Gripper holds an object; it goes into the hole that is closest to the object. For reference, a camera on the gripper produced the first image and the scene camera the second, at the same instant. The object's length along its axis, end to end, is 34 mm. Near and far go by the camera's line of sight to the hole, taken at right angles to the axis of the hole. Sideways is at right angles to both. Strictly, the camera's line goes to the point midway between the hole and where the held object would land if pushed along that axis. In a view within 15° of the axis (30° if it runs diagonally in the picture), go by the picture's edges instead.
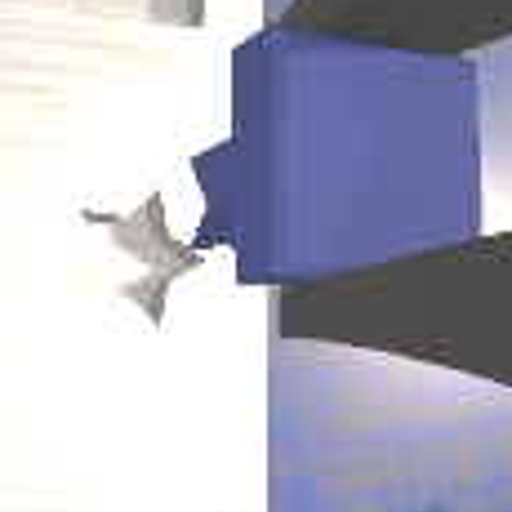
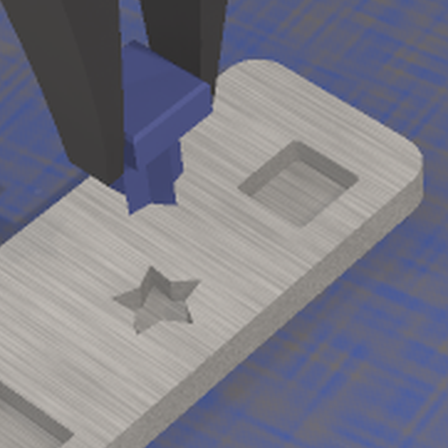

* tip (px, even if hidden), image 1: [242, 209]
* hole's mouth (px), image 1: [138, 256]
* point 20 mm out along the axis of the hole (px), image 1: [185, 238]
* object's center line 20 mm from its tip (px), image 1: [318, 181]
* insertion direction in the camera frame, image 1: [-0.43, 0.00, 0.90]
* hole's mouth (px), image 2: [158, 300]
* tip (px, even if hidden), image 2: [148, 189]
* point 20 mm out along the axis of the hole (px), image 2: [151, 246]
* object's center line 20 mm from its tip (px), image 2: [139, 131]
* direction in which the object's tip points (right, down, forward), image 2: [-0.01, 0.74, 0.67]
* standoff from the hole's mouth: 38.9 mm
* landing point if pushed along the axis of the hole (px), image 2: [162, 297]
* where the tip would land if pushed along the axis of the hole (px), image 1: [139, 248]
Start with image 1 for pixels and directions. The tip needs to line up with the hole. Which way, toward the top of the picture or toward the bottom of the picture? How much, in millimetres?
down, 1.1 mm
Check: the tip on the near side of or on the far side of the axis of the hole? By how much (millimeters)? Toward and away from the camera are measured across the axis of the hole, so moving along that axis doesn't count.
far side, 0.6 mm
